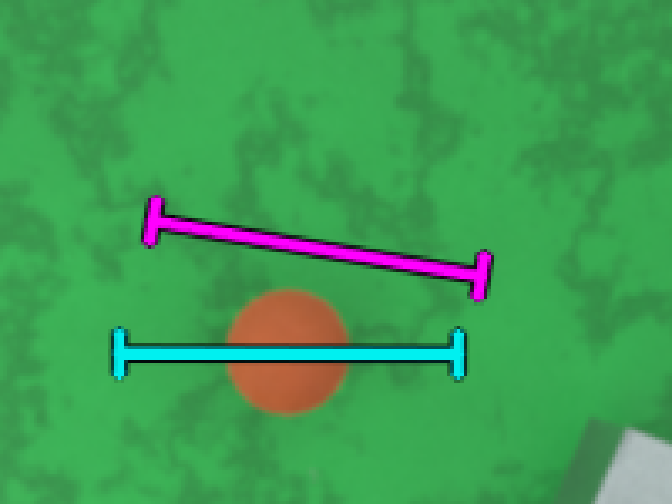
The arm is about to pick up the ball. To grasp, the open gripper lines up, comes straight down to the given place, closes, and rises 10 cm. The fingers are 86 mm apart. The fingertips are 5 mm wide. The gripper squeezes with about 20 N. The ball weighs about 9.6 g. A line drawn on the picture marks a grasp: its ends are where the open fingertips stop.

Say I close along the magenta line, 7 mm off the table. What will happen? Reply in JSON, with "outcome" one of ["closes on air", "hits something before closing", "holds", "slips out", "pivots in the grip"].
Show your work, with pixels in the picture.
Open fingertips: [153, 221] and [481, 276]
Way in: clear.
Between the pads: nothing. They close 9 mm to the side of it.
Answer: {"outcome": "closes on air"}
